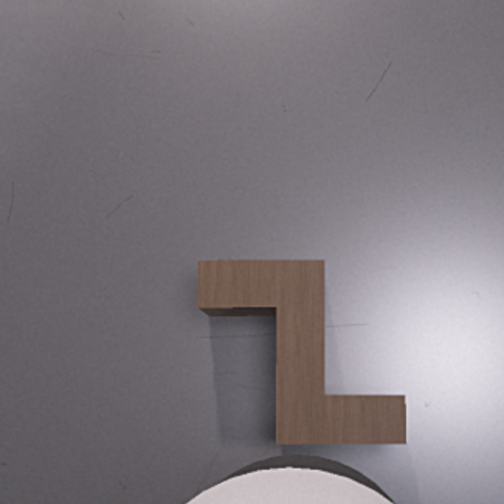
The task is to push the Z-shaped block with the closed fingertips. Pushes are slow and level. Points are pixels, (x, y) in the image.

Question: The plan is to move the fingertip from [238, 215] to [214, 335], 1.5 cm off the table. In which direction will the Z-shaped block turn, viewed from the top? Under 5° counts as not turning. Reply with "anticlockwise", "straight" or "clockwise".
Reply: anticlockwise
